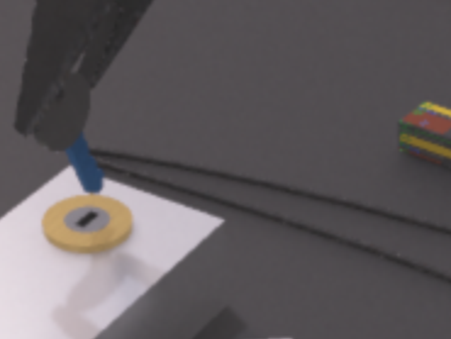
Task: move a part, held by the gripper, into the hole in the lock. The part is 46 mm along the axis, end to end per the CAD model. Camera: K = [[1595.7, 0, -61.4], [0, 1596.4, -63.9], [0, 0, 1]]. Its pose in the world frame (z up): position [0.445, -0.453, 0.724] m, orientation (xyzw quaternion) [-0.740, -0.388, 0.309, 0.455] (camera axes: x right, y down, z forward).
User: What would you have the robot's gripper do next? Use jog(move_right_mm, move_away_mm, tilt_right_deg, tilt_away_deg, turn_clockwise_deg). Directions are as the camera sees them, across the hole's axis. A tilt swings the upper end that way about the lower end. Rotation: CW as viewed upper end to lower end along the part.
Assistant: jog(-3.5, 1.1, 13, 18, 1)
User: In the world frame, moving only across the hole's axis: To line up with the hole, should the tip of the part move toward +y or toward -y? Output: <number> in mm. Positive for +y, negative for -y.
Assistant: -2.3
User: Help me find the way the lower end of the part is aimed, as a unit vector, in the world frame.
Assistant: [-0.12, 0.35, -0.93]
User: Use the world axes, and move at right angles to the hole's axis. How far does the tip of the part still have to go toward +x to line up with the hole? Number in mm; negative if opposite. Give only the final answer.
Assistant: -2.9
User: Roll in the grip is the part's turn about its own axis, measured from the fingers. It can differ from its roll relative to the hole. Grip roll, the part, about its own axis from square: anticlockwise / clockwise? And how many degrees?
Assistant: Unclear from this view: somewhere between 26 degrees clockwise and 14 degrees anticlockwise. I'd look again from closer, or from another side.
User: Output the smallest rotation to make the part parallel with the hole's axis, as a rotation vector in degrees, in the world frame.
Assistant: [-21, -7, 0]
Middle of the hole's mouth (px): (87, 219)
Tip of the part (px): (97, 189)
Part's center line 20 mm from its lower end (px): (77, 145)
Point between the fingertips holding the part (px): (54, 108)
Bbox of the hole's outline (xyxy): [73, 211, 100, 228]
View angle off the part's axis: 41 degrees
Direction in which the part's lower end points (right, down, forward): [0.34, 0.71, 0.62]
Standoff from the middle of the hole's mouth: 10.5 mm
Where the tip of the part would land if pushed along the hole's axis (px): (99, 221)
